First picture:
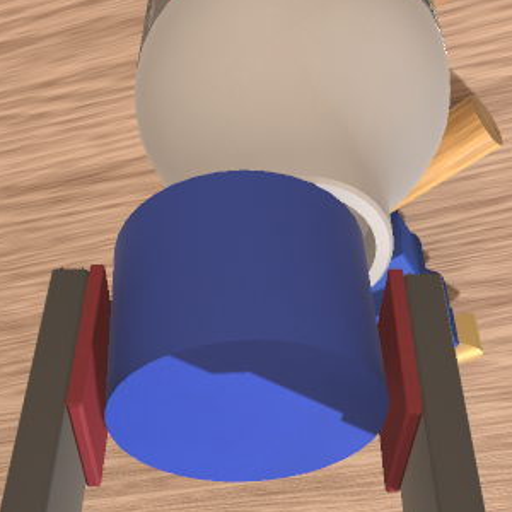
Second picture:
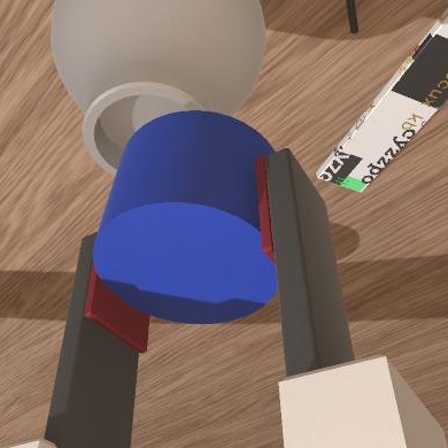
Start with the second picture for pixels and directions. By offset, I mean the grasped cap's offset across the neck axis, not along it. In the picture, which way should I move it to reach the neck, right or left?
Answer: left

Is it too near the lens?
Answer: No

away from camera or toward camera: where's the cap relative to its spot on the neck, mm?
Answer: away from camera, 1.6 mm

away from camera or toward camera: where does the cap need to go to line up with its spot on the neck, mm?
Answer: toward camera, 1.6 mm

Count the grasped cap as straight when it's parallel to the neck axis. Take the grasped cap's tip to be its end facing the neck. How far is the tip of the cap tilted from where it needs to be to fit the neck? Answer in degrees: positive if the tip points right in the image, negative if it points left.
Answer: +6°

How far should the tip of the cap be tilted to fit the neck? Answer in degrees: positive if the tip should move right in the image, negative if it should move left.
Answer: -6°

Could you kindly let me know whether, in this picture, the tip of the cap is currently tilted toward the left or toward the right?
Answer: The tip is tilted toward the right.

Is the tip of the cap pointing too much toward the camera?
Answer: No
